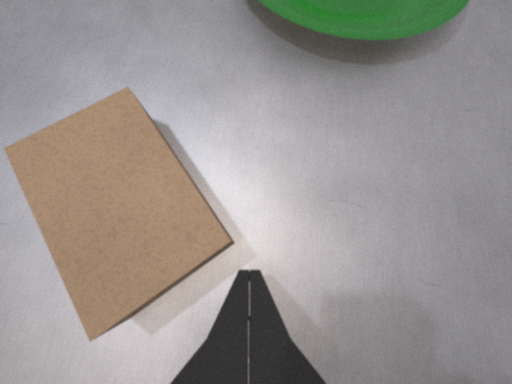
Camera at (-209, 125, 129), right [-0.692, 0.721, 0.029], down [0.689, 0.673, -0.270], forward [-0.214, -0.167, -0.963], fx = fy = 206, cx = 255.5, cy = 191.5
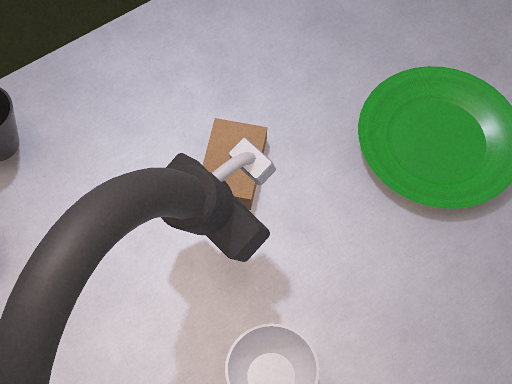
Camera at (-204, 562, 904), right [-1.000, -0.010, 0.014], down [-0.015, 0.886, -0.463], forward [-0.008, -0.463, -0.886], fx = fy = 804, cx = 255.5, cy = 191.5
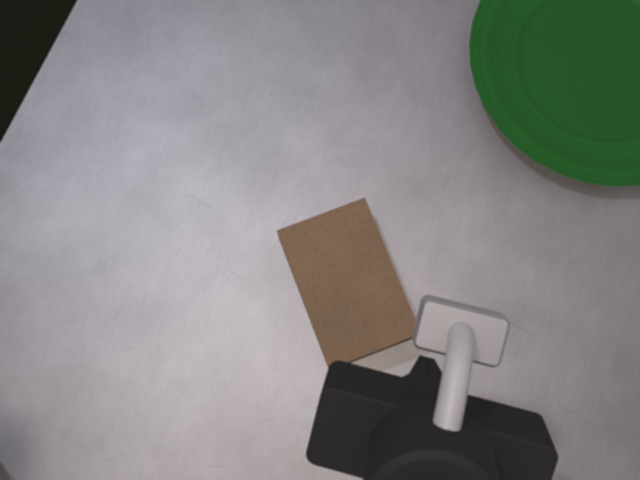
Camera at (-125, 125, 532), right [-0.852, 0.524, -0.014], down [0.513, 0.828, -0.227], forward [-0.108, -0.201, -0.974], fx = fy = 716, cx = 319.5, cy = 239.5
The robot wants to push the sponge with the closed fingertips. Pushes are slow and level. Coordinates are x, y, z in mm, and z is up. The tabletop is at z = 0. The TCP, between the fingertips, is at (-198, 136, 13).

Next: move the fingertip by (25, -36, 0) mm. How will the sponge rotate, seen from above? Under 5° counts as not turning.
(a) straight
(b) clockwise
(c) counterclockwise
b

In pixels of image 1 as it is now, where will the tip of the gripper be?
(167, 266)

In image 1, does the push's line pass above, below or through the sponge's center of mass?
Below it
